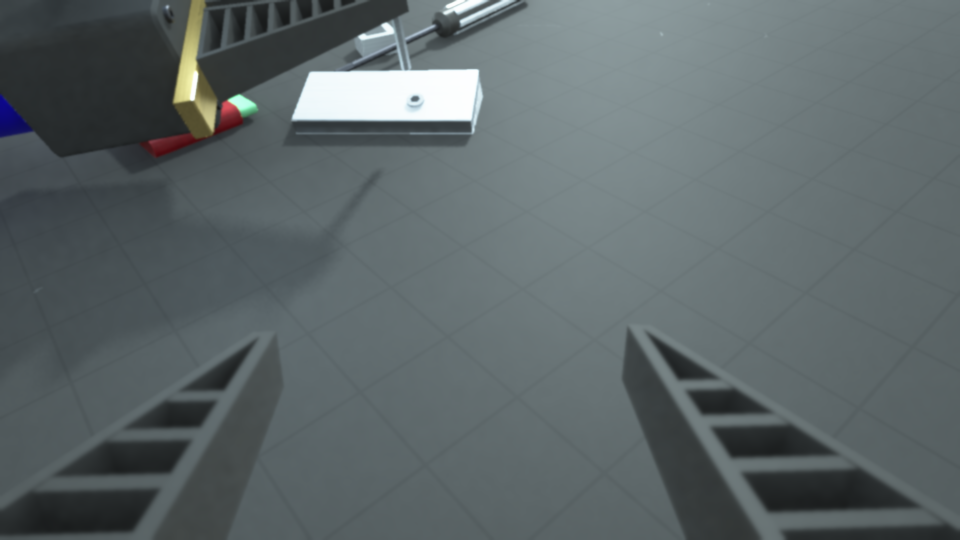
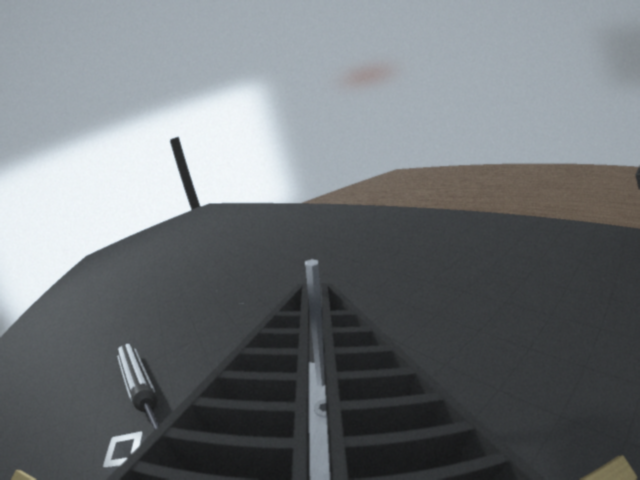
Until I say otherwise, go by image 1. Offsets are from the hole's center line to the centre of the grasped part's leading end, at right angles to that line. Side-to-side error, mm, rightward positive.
-1 mm
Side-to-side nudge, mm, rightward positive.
1 mm
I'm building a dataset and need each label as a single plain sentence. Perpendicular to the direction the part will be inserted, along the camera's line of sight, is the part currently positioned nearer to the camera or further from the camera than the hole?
It is positioned further from the camera.
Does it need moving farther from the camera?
No.
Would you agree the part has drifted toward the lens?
No
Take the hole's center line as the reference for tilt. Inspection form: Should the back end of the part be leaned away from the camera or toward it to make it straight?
The back end should be leaned 3° toward the camera.
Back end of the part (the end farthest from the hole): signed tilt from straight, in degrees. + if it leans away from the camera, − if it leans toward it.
3°
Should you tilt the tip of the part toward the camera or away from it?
away
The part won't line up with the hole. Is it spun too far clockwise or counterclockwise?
It's spun 15° too far counterclockwise.
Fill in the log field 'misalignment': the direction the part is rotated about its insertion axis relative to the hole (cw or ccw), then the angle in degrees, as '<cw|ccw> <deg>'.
ccw 15
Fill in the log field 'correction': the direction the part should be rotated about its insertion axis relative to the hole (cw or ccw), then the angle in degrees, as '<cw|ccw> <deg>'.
cw 15
